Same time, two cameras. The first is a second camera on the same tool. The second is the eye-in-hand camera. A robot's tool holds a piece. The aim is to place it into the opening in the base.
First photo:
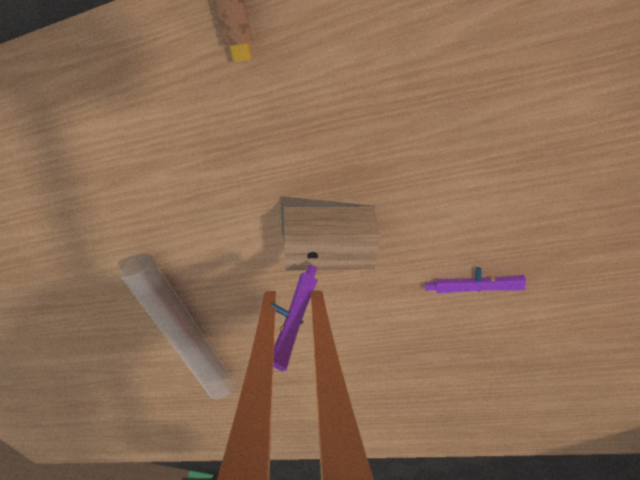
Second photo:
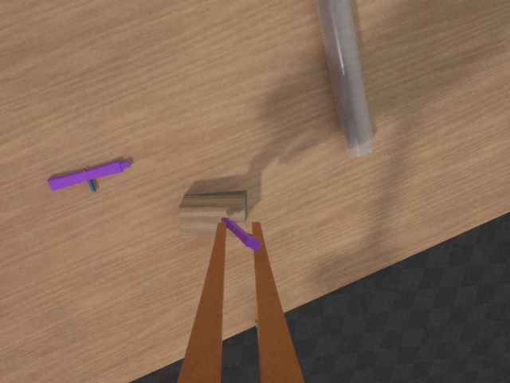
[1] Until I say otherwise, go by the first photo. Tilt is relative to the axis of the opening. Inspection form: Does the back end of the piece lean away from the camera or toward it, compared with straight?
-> The back end leans 10° away from the camera.
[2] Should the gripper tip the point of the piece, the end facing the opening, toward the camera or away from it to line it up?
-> Away from it
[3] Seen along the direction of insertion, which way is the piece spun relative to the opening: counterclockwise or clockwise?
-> It's spun clockwise.
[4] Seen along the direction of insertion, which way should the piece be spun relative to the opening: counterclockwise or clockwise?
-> It should be spun counterclockwise.
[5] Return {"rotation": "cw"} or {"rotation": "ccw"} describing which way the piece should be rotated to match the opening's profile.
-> {"rotation": "ccw"}
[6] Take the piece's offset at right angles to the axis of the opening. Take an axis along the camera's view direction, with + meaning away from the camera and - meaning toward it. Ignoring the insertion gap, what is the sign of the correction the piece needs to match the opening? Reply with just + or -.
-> -
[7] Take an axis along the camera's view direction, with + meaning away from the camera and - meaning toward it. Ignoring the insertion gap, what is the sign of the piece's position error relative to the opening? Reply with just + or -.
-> +
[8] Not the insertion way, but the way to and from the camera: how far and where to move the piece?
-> 2.3 mm closer to the camera
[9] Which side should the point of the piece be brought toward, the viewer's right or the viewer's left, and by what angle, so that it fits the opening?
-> The viewer's left, 19°
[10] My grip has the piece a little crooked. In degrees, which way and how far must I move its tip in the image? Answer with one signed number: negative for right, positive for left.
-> 19°
